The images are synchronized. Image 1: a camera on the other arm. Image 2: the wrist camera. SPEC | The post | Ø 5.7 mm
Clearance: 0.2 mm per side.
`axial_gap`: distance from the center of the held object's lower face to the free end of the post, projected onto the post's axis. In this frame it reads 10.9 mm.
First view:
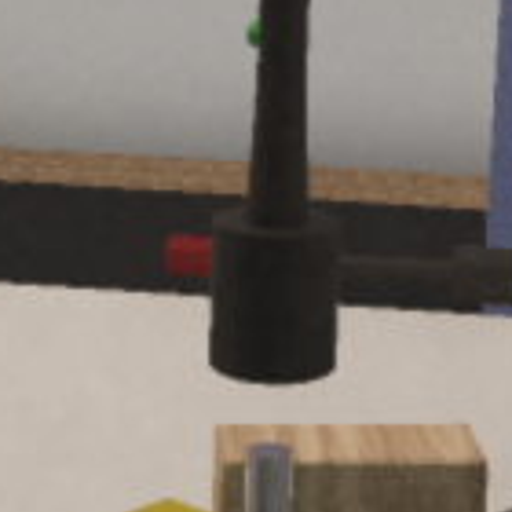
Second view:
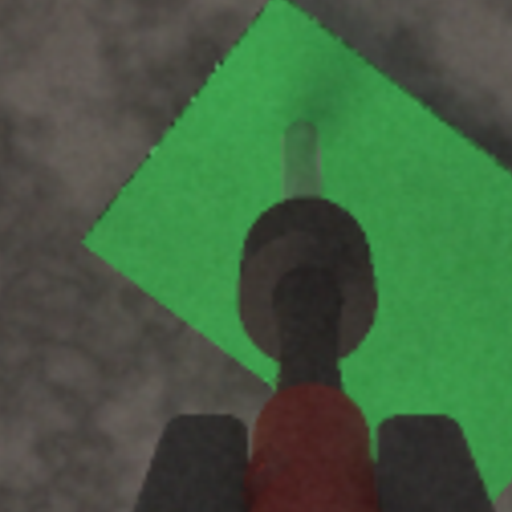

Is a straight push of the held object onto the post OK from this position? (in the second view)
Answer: Yes. It's lined up and straight, so push it straight on.
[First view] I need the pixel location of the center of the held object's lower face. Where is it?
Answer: (272, 365)
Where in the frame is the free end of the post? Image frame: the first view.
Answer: (269, 450)
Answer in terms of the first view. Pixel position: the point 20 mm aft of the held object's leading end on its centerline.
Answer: (277, 205)
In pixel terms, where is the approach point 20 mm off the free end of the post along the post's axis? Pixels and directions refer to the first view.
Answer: (274, 293)
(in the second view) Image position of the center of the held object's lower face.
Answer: (306, 259)
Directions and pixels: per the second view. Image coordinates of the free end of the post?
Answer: (304, 237)
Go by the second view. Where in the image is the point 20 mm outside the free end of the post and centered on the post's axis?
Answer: (306, 278)
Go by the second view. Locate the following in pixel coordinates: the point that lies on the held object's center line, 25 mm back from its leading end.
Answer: (307, 317)
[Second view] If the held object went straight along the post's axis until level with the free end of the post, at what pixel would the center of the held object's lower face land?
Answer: (305, 237)
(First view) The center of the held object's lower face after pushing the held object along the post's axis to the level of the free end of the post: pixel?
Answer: (269, 450)
